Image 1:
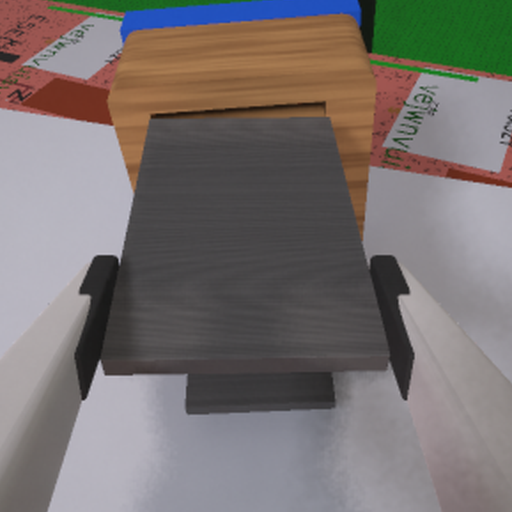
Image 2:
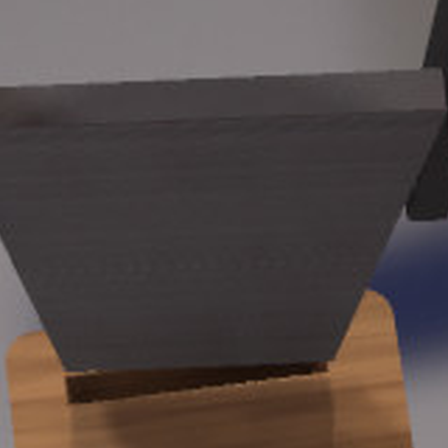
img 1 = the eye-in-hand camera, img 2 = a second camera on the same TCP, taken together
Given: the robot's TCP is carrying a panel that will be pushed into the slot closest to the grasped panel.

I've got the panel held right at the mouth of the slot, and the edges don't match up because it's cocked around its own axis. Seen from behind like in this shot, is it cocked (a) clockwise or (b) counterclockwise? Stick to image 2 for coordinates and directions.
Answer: a
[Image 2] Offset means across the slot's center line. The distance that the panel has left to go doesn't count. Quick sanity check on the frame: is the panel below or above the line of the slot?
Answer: Above
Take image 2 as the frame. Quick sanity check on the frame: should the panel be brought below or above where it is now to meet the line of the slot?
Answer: Below
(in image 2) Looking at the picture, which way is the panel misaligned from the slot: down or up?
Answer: Up
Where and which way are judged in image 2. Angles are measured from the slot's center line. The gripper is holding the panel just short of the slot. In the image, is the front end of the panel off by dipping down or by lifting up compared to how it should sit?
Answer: down
